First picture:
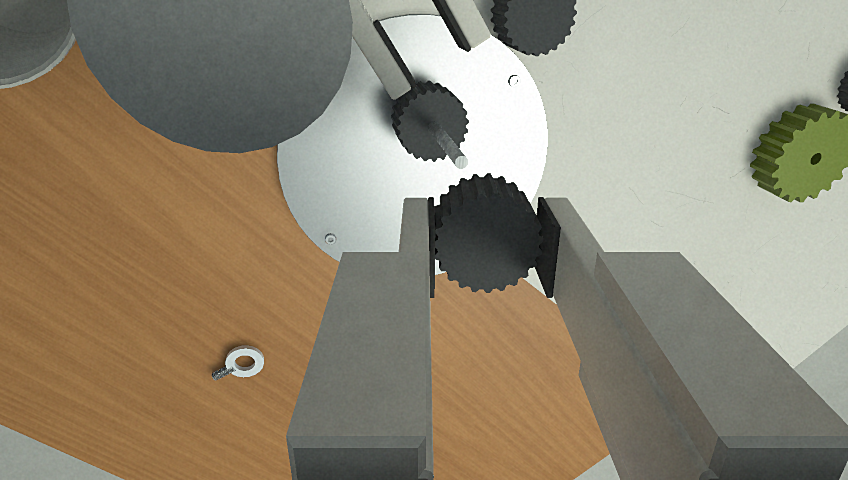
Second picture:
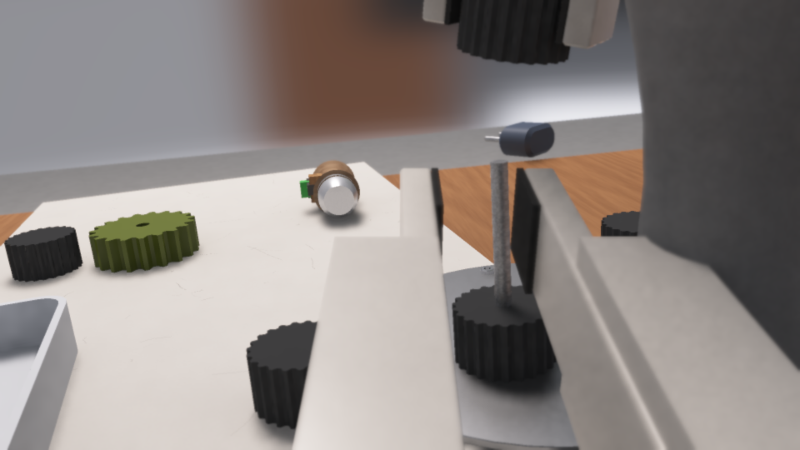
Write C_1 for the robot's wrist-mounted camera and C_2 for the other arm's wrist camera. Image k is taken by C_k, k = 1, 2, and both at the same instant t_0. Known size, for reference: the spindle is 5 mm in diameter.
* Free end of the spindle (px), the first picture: (461, 162)
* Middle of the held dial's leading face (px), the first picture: (482, 220)
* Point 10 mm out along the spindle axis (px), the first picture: (469, 172)
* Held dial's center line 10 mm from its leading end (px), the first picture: (485, 233)
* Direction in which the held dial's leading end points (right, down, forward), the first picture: [0.00, -0.42, 0.91]
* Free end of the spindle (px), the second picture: (498, 161)
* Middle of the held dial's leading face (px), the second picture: (511, 51)
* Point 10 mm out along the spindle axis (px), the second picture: (497, 126)
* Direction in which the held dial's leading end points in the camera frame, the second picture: [-0.07, 0.90, 0.43]
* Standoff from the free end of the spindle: 30 mm
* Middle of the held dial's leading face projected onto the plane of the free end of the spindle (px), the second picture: (514, 155)
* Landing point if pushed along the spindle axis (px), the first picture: (457, 184)
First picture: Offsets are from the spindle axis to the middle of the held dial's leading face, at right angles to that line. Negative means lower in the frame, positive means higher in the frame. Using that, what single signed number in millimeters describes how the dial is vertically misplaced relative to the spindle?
-8 mm
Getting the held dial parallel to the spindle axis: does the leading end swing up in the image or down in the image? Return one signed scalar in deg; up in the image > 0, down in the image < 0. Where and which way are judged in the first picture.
3.4
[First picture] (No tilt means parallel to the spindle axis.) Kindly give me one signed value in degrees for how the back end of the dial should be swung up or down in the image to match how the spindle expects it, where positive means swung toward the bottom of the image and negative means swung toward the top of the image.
+3.4°
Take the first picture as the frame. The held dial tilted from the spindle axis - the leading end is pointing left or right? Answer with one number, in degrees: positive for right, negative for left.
11.9
